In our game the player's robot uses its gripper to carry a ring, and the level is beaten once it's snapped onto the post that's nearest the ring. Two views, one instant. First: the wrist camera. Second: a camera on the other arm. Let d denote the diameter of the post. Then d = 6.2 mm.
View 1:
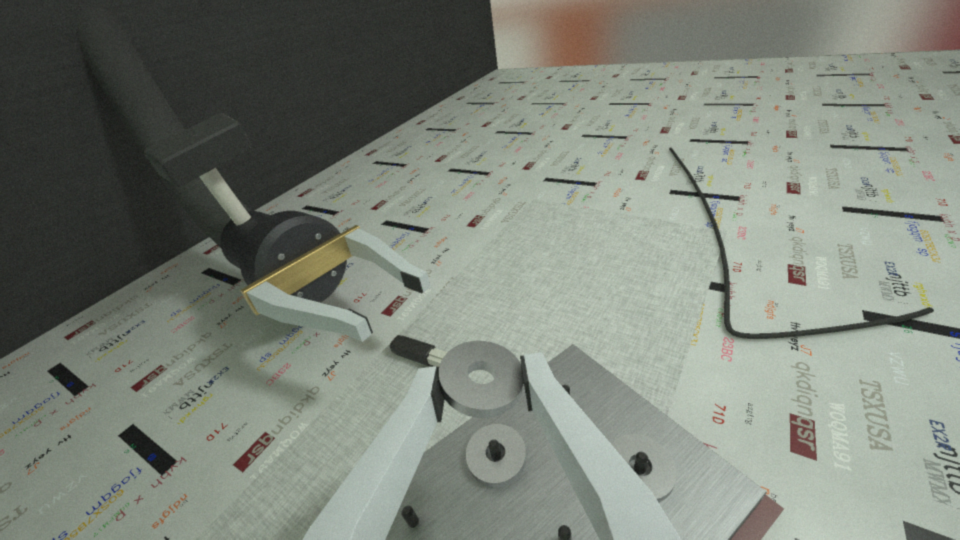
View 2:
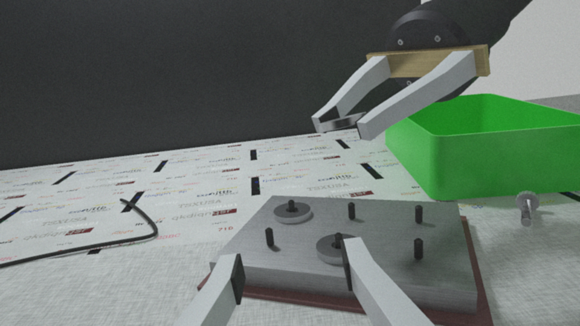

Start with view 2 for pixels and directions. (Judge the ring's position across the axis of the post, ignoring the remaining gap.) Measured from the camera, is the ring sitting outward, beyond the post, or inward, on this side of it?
Outward
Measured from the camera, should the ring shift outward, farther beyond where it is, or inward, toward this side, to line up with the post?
Inward
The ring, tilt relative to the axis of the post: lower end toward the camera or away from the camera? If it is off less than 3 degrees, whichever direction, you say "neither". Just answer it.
toward
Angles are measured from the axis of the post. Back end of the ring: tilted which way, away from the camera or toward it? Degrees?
Away from the camera, 9°
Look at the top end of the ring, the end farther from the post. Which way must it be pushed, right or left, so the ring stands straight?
Right
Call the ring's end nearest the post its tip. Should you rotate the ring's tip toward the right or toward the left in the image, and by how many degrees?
Toward the left, 10°
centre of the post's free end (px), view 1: (493, 443)
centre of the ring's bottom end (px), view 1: (480, 381)
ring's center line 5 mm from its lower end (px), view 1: (481, 373)
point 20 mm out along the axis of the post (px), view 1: (488, 423)
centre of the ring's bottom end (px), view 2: (343, 126)
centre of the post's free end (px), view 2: (338, 233)
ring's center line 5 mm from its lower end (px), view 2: (341, 119)
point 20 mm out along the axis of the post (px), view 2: (336, 208)
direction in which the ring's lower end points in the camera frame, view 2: [0.25, 0.96, 0.12]
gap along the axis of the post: 77.4 mm
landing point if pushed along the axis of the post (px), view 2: (348, 224)
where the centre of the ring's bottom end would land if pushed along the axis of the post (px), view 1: (502, 469)
